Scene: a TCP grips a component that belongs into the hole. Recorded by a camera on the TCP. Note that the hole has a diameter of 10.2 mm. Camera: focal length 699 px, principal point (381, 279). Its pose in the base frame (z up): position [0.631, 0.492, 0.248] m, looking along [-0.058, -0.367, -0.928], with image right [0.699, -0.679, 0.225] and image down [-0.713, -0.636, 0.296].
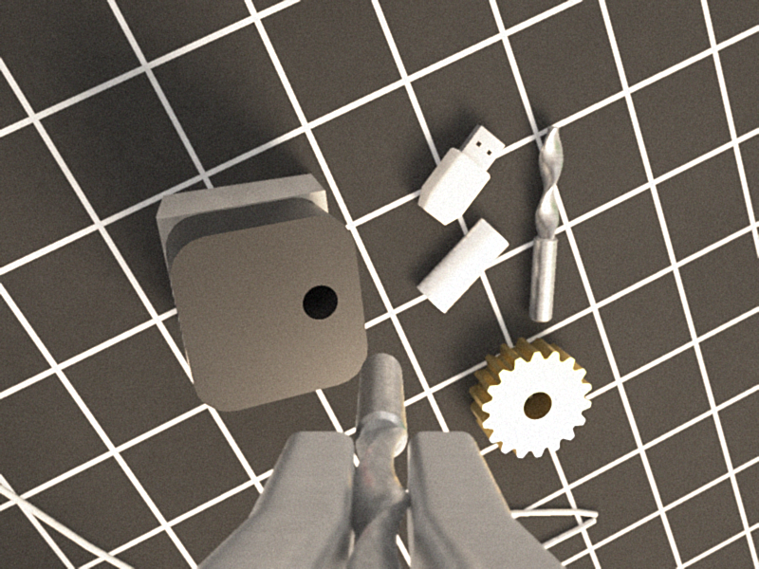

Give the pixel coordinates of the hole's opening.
(320, 302)
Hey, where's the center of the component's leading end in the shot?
(381, 371)
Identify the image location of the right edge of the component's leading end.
(397, 371)
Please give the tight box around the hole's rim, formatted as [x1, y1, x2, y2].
[302, 285, 337, 319]
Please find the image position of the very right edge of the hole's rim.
(337, 300)
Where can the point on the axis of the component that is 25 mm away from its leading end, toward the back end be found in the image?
(381, 417)
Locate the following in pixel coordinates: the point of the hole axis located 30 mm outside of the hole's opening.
(351, 340)
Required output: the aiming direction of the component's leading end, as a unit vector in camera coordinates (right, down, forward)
[0.00, -0.20, 0.98]
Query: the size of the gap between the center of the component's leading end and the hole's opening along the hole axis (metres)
0.0495
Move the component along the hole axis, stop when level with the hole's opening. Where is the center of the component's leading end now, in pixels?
(323, 302)
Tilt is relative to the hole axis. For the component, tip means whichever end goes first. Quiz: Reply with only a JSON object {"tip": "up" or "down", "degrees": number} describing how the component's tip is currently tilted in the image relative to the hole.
{"tip": "down", "degrees": 5}
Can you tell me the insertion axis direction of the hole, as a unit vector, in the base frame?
[-0.08, 0.06, -0.99]
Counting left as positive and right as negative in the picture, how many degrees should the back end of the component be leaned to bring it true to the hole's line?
-19°
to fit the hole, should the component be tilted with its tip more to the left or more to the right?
left
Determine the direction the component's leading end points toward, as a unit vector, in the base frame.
[0.09, -0.23, -0.97]
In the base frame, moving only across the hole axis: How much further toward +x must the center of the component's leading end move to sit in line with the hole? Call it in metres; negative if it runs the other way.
-0.0007
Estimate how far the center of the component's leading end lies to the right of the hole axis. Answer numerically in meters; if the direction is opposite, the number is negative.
+0.0009
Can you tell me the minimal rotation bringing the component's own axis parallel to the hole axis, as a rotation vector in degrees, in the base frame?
[17, 10, -1]
